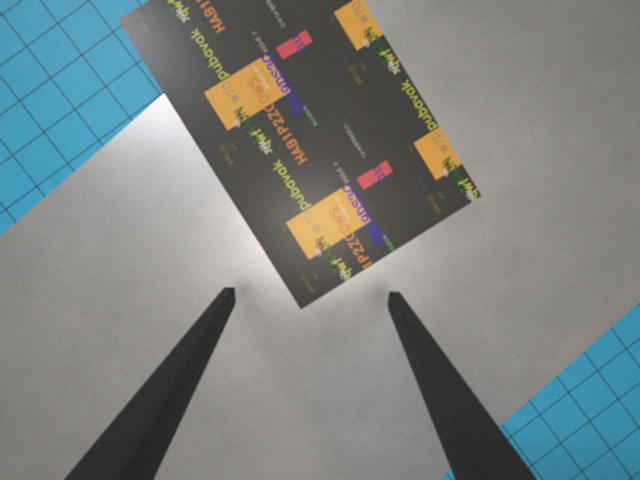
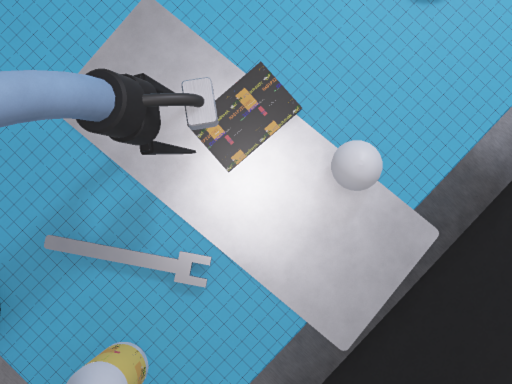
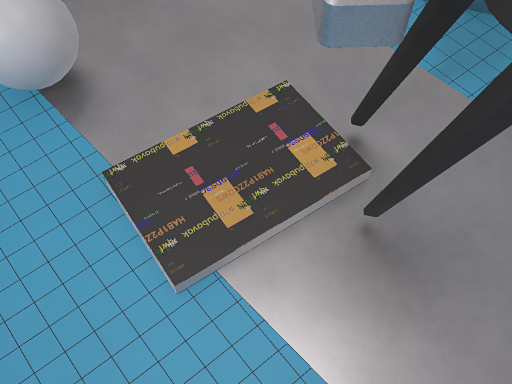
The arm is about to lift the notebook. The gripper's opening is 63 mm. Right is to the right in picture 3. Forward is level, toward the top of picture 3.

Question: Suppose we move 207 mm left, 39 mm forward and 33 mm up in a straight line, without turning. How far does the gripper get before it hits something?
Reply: About 21 mm
